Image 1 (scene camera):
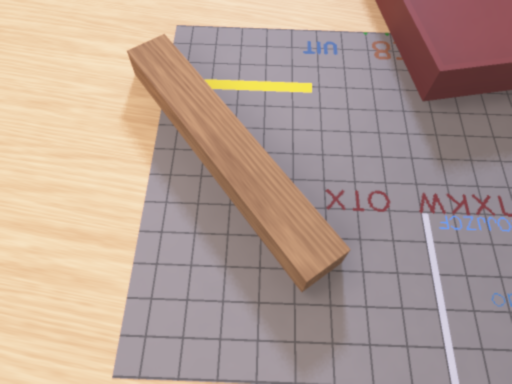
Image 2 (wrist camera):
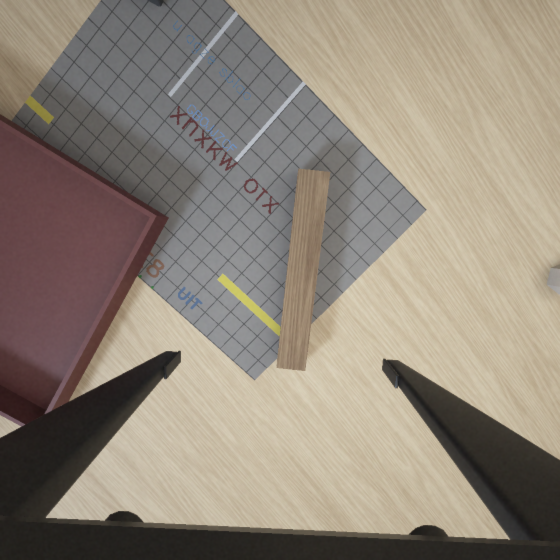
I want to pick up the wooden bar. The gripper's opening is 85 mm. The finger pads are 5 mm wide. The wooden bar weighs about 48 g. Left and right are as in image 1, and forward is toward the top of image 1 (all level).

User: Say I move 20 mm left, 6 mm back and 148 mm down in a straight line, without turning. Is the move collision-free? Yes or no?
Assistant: No
